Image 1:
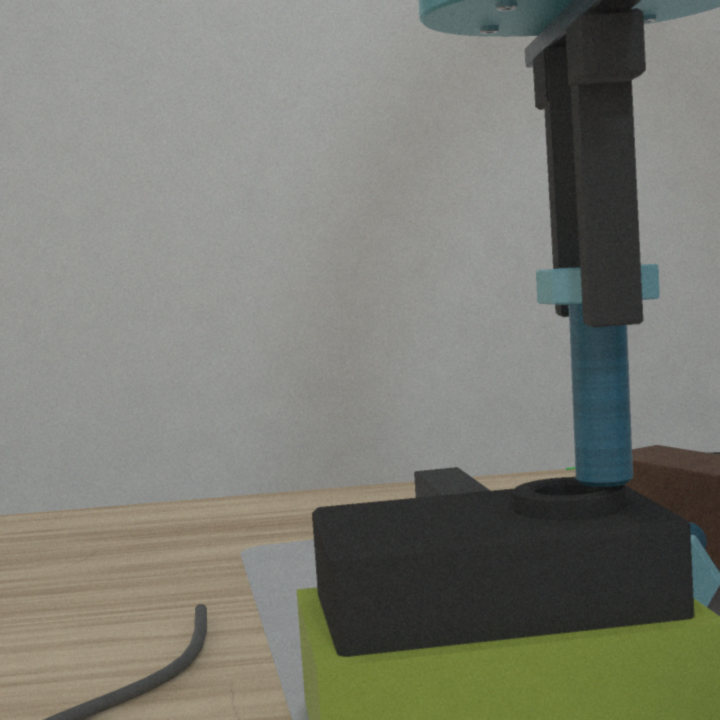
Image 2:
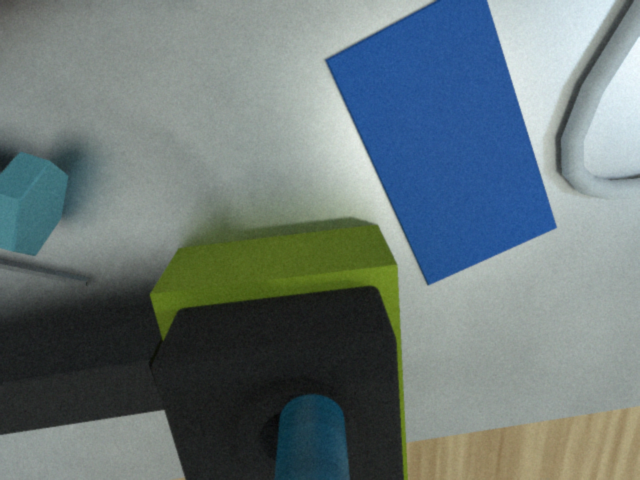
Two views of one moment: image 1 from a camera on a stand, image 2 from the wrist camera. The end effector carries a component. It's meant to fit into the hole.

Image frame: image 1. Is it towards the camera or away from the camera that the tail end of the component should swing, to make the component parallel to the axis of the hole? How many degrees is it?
Towards, 2°

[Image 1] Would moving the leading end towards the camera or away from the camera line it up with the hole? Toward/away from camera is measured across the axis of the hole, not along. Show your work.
Image 1: leading end at (604, 482), hole at (568, 487)
Image 2: leading end at (311, 416), hole at (297, 441)
Let g be the gap along the axis, d the offset away from image 1's camera, and s the offset to the right in image 1
s ≈ 9.2 mm
In image 1 it looks 0.9 mm out along the axis: 0.98 g + 0.2 d = 0.9
In image 2 it looks 3.4 mm across the axis (right is positive): -0.99 d + 0.16 s = 3.4
Solving: g = 1.3 mm, d = -1.9 mm
=> Away

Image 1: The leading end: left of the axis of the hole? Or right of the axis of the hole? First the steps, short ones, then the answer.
Leading end at (604, 482), hole at (568, 487)
Gap along the axis ≈ 1.3 mm
Pushed straight in, it lands at (604, 487)
Its miss has a component of 36.1 px right
Scale that way ≈ 3.92 px/mm
Offset = 36.1 / 3.92 = 9.2 mm
=> Right

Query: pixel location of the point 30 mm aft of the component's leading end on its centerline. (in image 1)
(599, 366)

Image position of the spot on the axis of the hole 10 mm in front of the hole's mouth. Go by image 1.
(566, 449)

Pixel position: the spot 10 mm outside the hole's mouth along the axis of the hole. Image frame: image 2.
(297, 477)

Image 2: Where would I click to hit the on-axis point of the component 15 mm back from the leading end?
(312, 470)

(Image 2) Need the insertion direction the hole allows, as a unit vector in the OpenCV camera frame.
[-0.05, -0.37, 0.93]

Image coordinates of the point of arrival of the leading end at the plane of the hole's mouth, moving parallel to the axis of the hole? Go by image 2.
(311, 412)

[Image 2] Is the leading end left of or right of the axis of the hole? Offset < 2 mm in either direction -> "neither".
Right

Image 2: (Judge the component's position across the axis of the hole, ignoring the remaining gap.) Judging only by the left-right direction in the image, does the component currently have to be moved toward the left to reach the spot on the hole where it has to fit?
Yes
